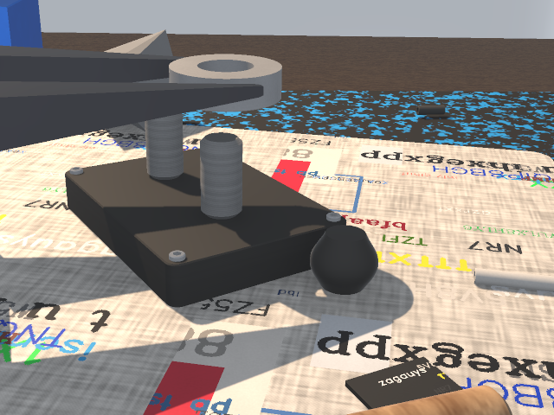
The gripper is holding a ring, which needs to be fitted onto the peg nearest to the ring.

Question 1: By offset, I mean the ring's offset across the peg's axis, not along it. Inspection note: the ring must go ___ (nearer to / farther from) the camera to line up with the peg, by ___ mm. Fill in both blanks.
Nearer to, 14.3 mm
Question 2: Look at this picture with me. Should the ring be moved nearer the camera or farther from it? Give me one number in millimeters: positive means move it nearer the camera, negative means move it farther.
+14.3 mm
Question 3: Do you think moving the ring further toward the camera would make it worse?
No
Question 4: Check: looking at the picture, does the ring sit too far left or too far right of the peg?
Too far right
